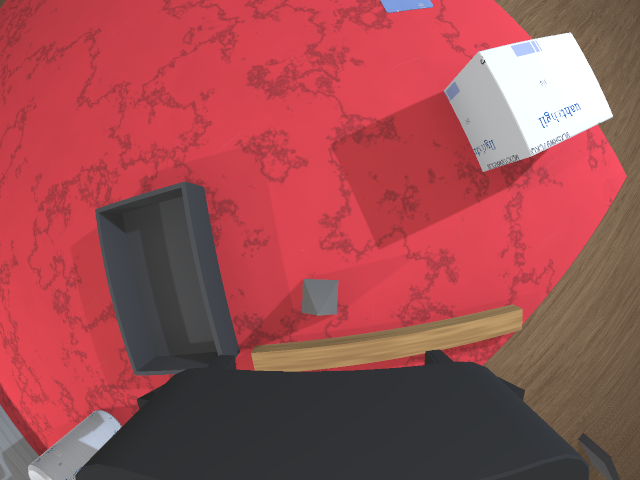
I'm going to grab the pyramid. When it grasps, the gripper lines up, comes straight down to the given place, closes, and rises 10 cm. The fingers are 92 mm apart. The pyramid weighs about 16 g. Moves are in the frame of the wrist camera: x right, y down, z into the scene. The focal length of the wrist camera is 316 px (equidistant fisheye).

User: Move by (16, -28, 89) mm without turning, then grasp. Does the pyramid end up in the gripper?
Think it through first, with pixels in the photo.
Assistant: Open fingertips: (285, 285) and (408, 281)
Their height above the table: 36 mm
Way in: clear.
Between the pads: nothing. They close 6 mm to the side of it.
Answer: No.
